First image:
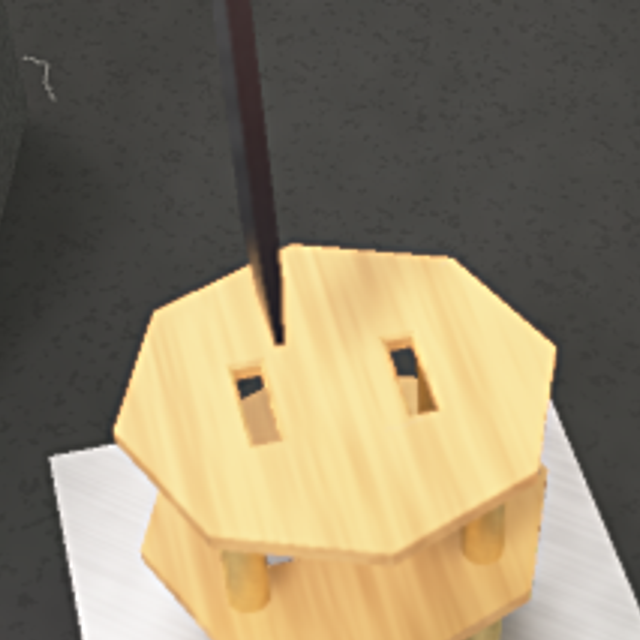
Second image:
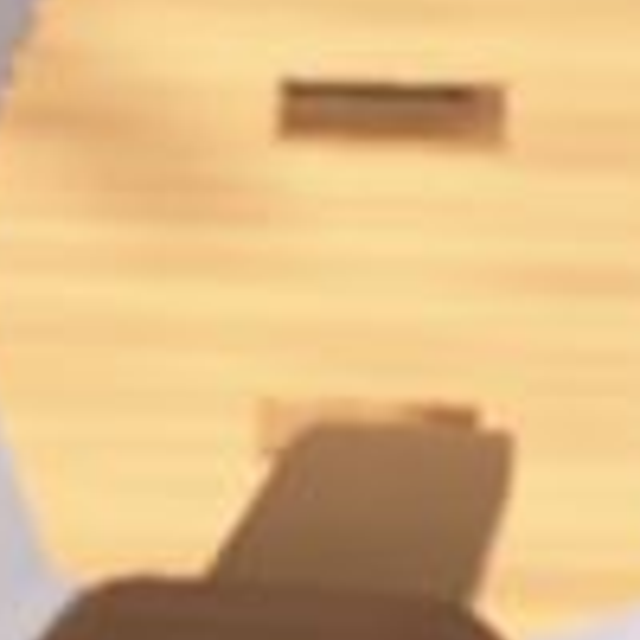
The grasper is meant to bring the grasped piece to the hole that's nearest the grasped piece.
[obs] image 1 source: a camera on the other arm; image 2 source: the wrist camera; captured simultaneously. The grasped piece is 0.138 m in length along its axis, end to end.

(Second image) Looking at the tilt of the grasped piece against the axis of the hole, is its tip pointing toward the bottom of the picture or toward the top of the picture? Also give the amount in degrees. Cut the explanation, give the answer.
0.6° down
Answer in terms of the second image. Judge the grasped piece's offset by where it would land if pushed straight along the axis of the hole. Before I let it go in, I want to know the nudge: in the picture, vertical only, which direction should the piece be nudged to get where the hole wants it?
Down
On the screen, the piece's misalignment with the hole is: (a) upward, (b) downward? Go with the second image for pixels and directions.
(a) upward
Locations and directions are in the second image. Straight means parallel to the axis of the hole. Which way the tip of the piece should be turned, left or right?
It should be turned to the left.
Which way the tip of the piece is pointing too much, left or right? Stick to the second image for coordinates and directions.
It points too much to the right.
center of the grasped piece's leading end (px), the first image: (270, 319)
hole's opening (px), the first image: (256, 401)
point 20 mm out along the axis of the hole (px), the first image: (238, 258)
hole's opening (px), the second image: (369, 431)
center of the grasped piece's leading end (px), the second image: (415, 434)
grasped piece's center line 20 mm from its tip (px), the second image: (379, 510)
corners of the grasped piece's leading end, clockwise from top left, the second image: (319, 417), (514, 430), (512, 451), (318, 438)
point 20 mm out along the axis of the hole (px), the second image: (393, 507)
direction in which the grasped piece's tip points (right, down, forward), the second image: [0.24, -0.31, 0.92]
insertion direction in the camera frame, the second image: [0.08, -0.32, 0.94]
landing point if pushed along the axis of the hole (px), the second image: (399, 390)
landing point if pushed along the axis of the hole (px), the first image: (280, 407)
